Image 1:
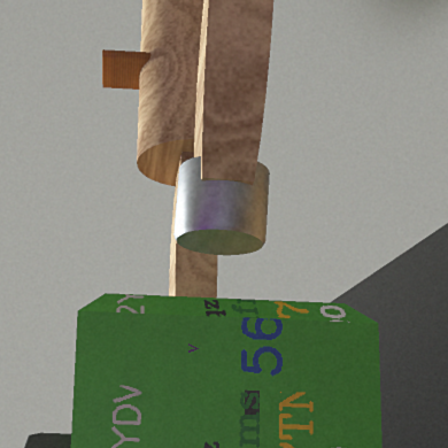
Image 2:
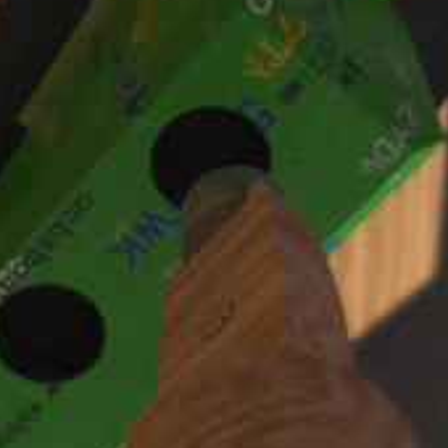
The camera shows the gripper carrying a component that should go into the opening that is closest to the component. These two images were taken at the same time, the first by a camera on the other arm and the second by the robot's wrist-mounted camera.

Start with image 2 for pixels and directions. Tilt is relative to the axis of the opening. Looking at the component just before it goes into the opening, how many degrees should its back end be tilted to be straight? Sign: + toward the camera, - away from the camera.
-4°

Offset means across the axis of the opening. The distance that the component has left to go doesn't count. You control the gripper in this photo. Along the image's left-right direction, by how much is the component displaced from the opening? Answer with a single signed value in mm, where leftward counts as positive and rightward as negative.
-2 mm

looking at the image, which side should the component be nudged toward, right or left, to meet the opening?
left

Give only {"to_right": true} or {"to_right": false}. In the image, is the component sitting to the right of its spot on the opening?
{"to_right": true}

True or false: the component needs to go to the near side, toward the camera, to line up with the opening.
True

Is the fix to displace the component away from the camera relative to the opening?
No

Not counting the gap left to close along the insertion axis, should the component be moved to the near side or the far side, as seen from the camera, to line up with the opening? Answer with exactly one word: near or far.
near
